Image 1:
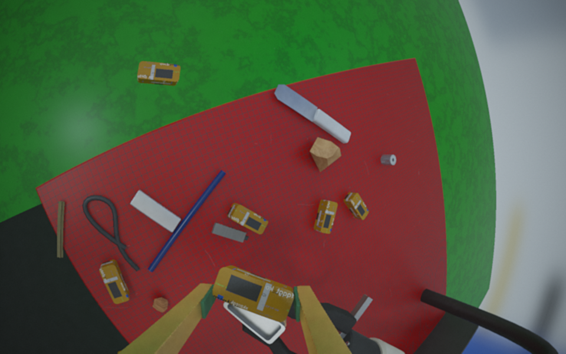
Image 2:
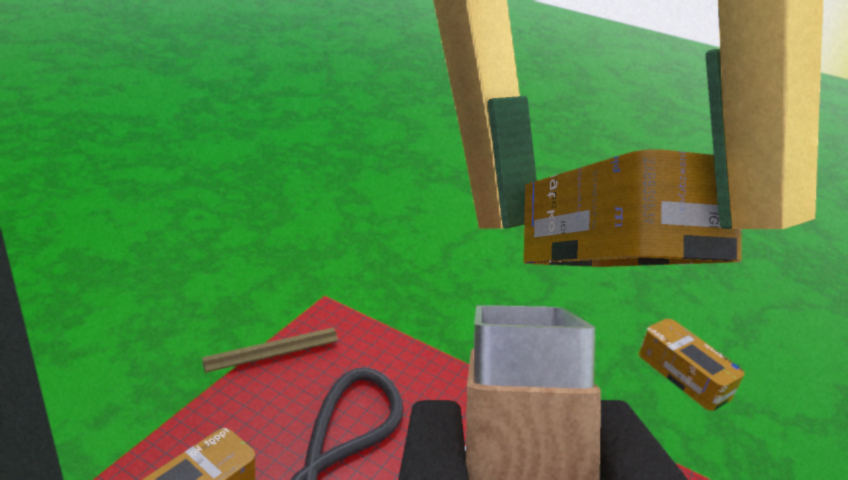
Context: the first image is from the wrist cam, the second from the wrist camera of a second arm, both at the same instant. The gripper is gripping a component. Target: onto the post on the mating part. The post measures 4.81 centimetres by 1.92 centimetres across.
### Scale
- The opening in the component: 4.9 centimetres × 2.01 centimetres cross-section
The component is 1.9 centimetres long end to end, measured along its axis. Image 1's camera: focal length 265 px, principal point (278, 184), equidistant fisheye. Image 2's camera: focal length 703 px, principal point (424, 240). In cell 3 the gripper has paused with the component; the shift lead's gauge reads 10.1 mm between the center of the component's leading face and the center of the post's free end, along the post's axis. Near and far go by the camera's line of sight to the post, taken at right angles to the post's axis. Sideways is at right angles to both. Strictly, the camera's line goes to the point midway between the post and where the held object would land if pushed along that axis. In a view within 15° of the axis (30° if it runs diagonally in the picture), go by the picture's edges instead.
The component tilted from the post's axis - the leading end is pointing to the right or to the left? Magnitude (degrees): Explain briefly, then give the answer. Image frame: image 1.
Leading end at (256, 290)
10 mm back along its center line: (254, 293)
If it were straight, that would be at (254, 293)
The difference has a component of 0.6 px to the left
At about 1.49 px/mm, that's 0.6 / 1.49 = 0.4 mm
Its tail end leans asin(0.4 / 10) = 2° that way, so its leading end points to the right
Answer: Right, 2 deg
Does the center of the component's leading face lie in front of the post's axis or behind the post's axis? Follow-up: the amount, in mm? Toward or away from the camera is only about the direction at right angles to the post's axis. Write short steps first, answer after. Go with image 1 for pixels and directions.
Image 1: leading end at (256, 290), post at (254, 317)
Image 2: leading end at (617, 263), post at (526, 314)
Let g be the gap along the axis, d the offset away from image 1's camera, and s the offset to the right in image 1
s ≈ -6.8 mm
In image 1 it looks -18.5 mm out along the axis: 0.31 g + 0.95 d + 0.05 s = -18.5
In image 2 it looks 11.2 mm out along the axis: 1.0 g - 0.03 d - 0.07 s = 11.2
Solving: g = 10.1 mm, d = -22.4 mm
Answer: In front, 22.4 mm
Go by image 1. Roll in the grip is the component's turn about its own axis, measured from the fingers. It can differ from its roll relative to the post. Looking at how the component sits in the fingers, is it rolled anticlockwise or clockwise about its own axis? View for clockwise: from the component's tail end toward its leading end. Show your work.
Across its leading end, its midline runs from (222, 277) to (290, 302)
Square in the fingers, that would run from (220, 289) to (292, 291)
So it's rolled about 19° clockwise
Answer: Clockwise
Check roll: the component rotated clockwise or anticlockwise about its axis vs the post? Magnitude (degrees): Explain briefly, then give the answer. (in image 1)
Across its leading end, its midline runs from (222, 277) to (290, 302)
Matched to the post, that would run from (229, 266) to (283, 313)
So it's rolled about 21° anticlockwise
Answer: Anticlockwise, 21 deg
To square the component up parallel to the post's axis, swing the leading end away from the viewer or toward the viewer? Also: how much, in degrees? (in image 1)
Toward, 1 deg
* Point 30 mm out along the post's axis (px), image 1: (248, 330)
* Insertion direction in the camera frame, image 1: [0.02, 0.20, 0.98]
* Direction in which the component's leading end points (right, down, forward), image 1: [0.05, 0.24, 0.97]
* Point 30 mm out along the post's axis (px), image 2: (528, 157)
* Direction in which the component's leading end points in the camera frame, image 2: [-0.03, 1.00, -0.07]
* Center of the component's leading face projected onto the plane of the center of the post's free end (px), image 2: (617, 312)
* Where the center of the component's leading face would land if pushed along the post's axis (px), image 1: (257, 288)
